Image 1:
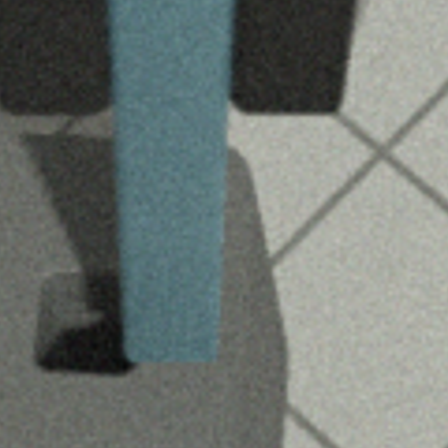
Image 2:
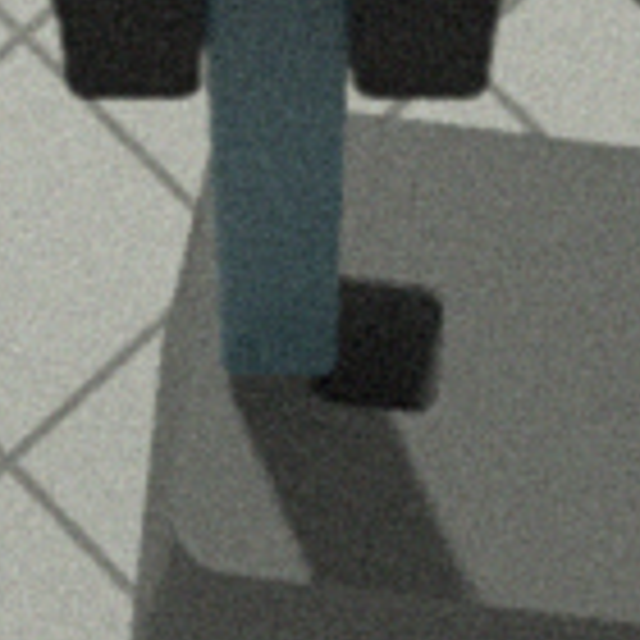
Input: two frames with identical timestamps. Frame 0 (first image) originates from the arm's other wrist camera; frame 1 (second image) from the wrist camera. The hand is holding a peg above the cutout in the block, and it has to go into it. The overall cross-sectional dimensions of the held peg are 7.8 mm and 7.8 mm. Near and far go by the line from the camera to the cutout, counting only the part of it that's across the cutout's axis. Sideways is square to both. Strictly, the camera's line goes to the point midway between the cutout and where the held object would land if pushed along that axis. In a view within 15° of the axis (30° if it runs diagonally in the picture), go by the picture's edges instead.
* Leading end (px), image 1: (170, 317)
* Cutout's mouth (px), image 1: (88, 321)
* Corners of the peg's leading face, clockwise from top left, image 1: (124, 273), (217, 273), (218, 362), (123, 362)
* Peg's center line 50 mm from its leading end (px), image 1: (170, 71)
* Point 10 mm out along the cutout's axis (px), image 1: (71, 278)
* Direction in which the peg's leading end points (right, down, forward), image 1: [0.03, 0.44, 0.90]
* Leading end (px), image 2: (277, 320)
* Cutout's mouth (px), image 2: (378, 345)
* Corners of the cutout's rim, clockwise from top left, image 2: (320, 276), (446, 292), (438, 415), (309, 399)
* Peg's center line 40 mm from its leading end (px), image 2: (277, 87)
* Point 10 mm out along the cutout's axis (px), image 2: (399, 299)
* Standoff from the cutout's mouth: 2 mm
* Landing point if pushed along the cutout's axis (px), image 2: (273, 330)
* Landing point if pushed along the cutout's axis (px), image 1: (173, 326)

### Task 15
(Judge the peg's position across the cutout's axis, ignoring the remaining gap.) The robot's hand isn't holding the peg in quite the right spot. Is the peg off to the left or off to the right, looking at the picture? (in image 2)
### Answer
It's off to the left.

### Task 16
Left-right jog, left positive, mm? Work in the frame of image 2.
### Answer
-7 mm

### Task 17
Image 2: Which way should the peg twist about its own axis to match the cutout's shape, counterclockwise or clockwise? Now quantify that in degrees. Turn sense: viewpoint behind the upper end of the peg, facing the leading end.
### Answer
Clockwise, 5°

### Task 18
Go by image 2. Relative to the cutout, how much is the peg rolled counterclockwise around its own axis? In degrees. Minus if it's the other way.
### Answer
5
